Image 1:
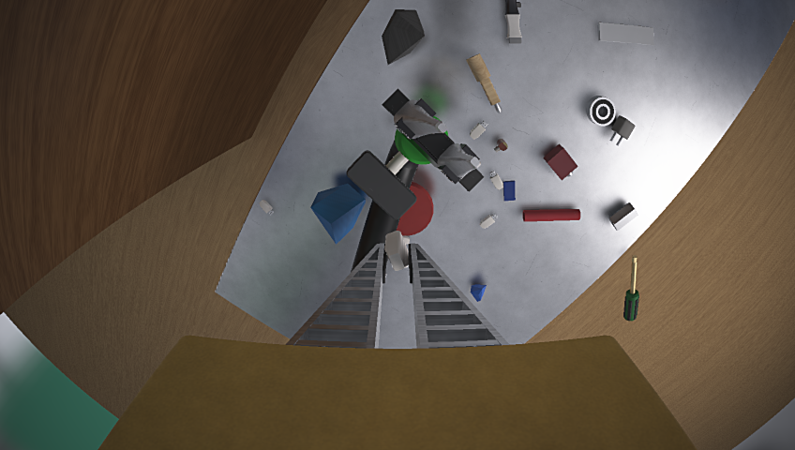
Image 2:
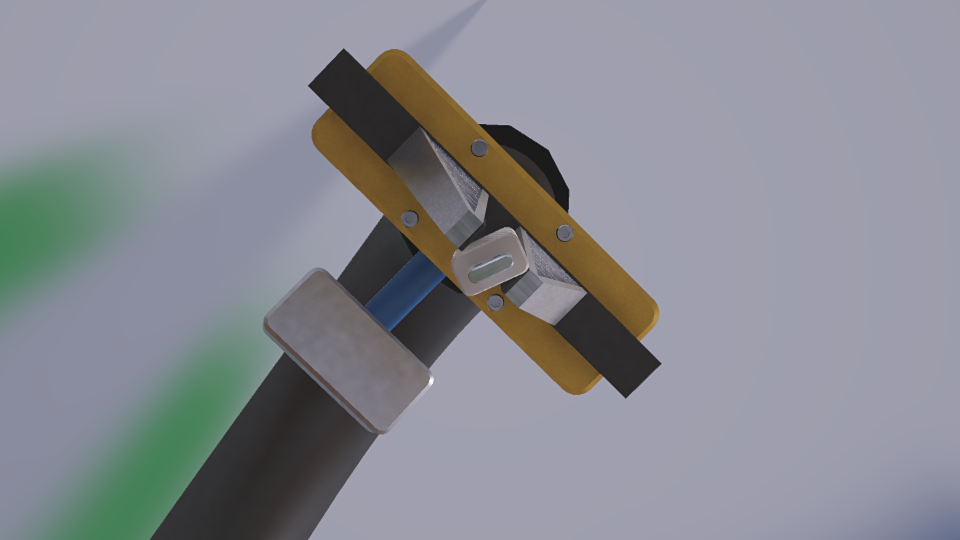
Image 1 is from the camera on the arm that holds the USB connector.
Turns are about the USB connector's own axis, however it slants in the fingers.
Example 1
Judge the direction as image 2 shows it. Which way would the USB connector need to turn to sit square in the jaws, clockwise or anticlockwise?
Anticlockwise

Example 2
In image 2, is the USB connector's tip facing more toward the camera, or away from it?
Toward
